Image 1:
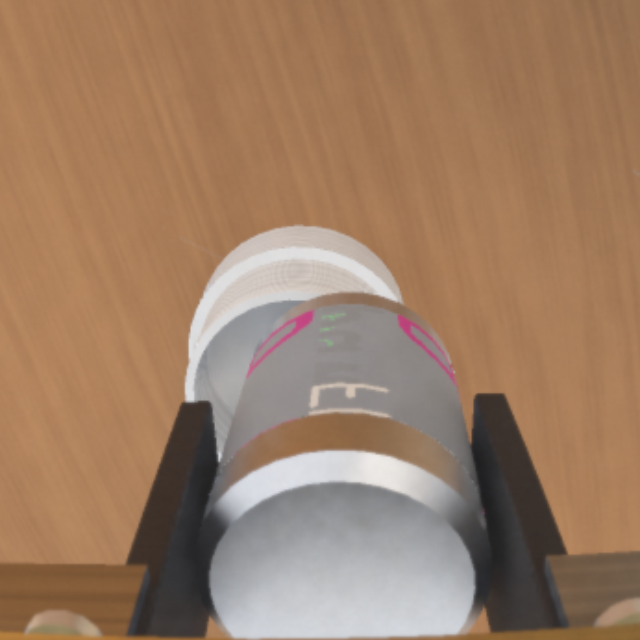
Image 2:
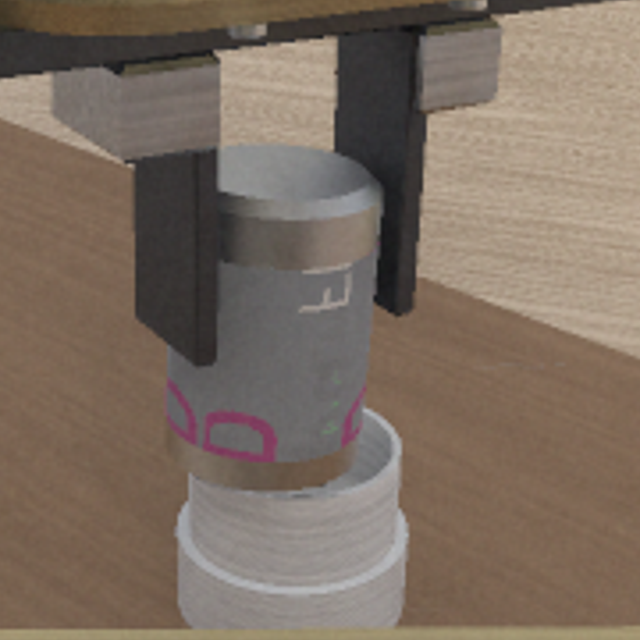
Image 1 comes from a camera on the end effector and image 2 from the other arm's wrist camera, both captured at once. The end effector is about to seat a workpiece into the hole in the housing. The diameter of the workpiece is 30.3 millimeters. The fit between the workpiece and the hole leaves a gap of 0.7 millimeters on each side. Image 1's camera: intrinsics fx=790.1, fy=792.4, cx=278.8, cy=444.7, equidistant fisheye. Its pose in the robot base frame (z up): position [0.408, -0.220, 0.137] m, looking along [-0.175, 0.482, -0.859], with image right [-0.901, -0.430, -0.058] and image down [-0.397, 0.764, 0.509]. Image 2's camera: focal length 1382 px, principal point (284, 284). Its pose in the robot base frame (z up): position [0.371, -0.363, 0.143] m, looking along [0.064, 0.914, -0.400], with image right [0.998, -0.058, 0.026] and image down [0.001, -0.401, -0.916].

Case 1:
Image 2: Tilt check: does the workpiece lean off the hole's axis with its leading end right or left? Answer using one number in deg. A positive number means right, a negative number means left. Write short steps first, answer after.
Leading end at (261, 452)
30 mm back along its center line: (272, 275)
If it were straight, that would be at (265, 276)
The difference has a component of 7.0 px right
At about 6.75 px/mm, that's 7.0 / 6.75 = 1.0 mm
Its back end leans asin(1.0 / 30) = 2° that way, so its leading end points left
So: -2

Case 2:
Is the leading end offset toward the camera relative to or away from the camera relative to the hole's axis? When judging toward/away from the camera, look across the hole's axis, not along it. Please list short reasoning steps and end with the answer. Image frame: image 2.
Image 2: leading end at (261, 452), hole at (295, 442)
Image 1: leading end at (351, 384), hole at (296, 397)
Let g be the gap along the axis, d the offset away from image 2's camera, and s the offset to the right in image 2
s ≈ -5.3 mm
In image 2 it looks -1.8 mm out along the axis: 0.87 g + 0.5 d + 0.01 s = -1.8
In image 1 it looks -2.7 mm out along the axis: 0.46 g + 0.8 d - 0.39 s = -2.7
Solving: g = 2.1 mm, d = -7.2 mm
So: Toward

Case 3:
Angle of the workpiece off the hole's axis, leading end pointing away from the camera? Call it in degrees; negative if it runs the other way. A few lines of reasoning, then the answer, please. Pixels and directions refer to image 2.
If it were straight, the workpiece would be seen about 59° from end-on
It's seen about 61° from end-on
Its back end leans 61 - 59 = 2° away from the camera, so its leading end points toward the camera
So: -2

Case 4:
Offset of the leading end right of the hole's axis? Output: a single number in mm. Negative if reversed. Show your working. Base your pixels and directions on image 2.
Leading end at (261, 452), hole at (295, 442)
Gap along the axis ≈ 2.2 mm
Pushed straight in, it lands at (261, 464)
Its miss has a component of 33.3 px left
Scale that way ≈ 6.26 px/mm
Offset = 33.3 / 6.26 = 5.3 mm
So: -5.3
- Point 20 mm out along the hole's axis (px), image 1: (290, 468)
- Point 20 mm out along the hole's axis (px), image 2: (299, 331)
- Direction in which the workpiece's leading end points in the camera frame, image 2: [-0.06, 0.92, 0.38]
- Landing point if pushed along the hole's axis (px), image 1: (351, 377)

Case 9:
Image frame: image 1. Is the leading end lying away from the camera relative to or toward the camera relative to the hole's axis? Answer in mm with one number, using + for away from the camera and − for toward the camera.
-3.6

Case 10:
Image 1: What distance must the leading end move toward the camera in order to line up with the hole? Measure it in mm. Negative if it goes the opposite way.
-3.6
